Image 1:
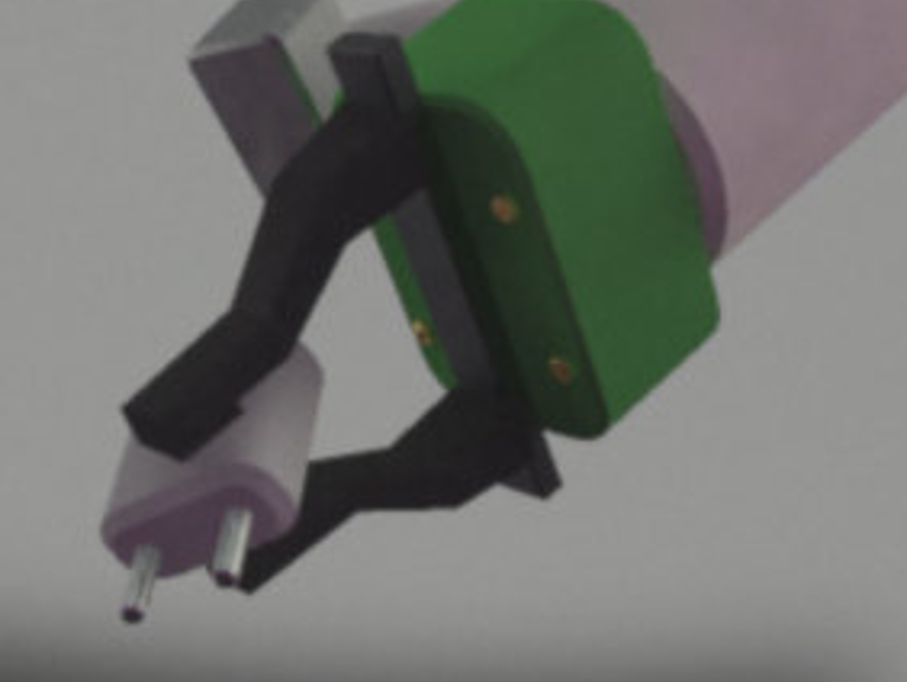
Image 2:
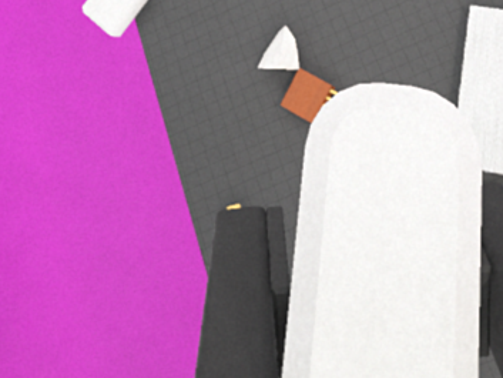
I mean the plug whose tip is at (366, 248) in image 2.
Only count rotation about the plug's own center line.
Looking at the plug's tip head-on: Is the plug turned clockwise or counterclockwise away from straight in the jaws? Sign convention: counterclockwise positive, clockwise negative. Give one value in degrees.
12
